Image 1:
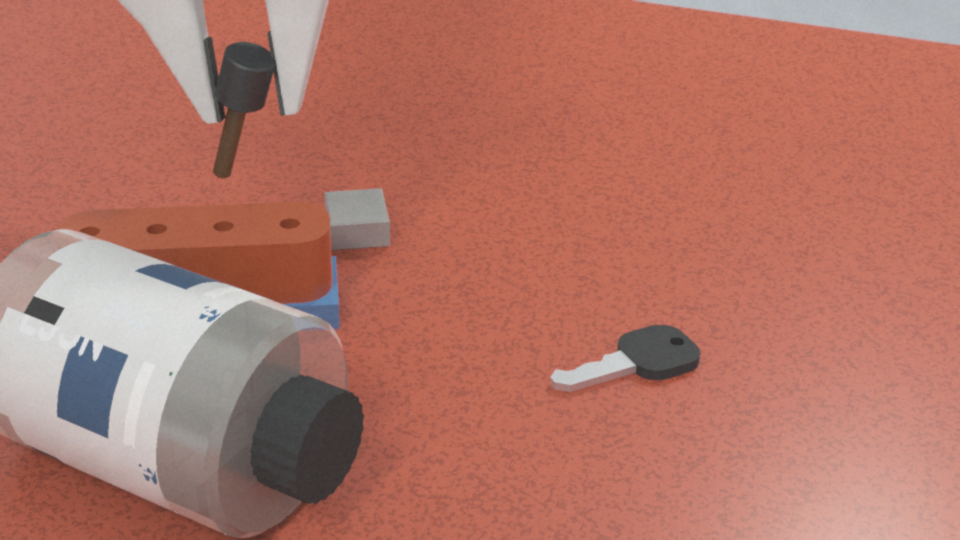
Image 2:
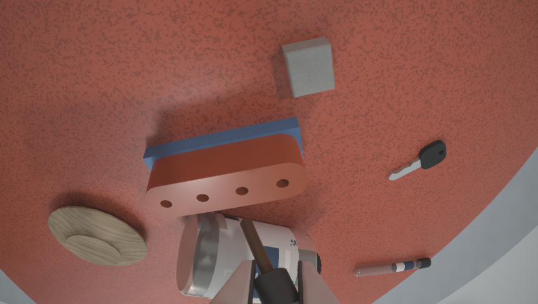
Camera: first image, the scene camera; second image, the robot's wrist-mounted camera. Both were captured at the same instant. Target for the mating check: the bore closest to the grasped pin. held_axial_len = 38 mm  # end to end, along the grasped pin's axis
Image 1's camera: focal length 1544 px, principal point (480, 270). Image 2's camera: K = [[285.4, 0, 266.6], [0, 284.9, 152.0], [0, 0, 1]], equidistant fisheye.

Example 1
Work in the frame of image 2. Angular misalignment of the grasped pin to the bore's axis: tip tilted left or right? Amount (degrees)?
16 deg left
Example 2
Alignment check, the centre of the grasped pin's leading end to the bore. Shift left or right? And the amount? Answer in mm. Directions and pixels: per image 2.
0.4 mm left
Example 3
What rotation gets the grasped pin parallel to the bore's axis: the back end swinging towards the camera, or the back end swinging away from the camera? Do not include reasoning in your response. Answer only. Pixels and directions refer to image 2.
towards
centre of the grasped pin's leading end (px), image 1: (221, 175)
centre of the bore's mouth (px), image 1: (223, 226)
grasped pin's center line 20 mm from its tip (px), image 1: (236, 113)
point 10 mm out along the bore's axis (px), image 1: (220, 193)
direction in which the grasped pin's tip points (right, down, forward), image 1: [-0.29, 0.75, 0.59]
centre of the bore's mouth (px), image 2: (241, 191)
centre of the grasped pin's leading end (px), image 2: (244, 220)
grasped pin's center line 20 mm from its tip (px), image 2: (264, 264)
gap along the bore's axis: 15.5 mm
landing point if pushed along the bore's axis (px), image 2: (242, 190)
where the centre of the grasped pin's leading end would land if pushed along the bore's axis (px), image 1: (225, 225)
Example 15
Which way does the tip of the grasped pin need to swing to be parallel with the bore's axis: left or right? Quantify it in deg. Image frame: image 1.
15 deg right
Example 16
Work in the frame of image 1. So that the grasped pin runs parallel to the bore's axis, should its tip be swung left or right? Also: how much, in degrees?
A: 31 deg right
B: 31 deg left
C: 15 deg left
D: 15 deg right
D
